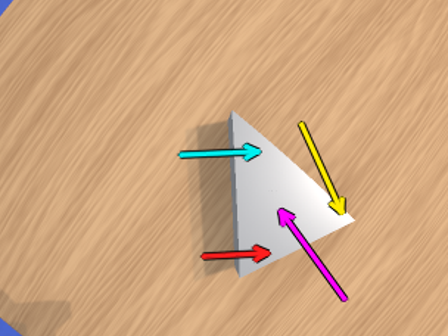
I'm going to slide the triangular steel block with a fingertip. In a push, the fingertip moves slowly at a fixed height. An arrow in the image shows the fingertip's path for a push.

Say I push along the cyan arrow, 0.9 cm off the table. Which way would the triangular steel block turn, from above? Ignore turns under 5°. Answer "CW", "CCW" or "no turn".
CW

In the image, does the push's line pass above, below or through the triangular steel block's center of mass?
Above it

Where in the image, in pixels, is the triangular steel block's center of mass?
(272, 202)

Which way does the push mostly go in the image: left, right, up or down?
right
